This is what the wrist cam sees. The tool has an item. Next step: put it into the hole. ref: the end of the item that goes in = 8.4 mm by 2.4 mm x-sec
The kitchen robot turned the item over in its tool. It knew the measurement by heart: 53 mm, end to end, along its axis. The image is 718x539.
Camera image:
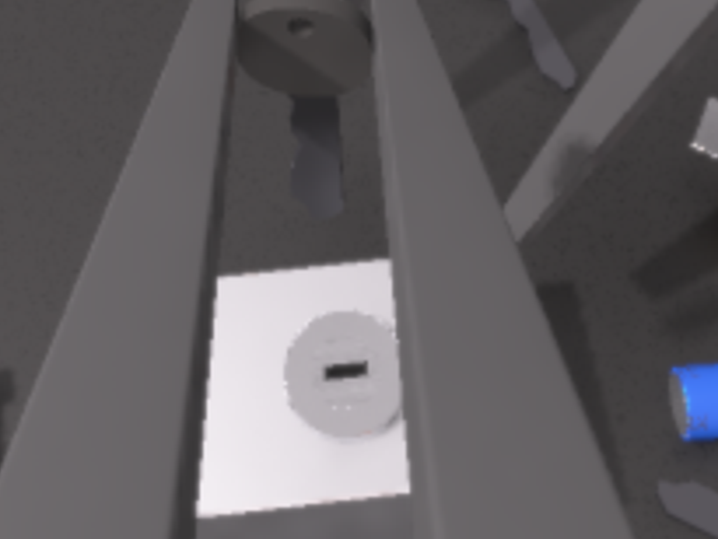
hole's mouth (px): (345, 371)
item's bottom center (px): (319, 212)
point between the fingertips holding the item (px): (304, 18)
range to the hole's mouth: 29.3 cm
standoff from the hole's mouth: 67.4 mm
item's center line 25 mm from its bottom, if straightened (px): (316, 133)
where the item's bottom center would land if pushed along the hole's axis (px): (324, 372)
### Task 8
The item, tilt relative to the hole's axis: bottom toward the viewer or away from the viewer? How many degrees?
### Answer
toward, 5 deg
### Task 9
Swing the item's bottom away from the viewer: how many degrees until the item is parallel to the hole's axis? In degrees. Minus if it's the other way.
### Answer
5
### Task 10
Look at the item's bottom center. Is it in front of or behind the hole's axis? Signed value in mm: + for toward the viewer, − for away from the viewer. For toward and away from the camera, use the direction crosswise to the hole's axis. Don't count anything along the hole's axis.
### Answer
0.3
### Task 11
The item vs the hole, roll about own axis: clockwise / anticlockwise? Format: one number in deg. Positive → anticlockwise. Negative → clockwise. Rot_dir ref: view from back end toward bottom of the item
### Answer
-13
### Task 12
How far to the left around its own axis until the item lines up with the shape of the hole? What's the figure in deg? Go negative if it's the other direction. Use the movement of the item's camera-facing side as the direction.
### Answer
-13
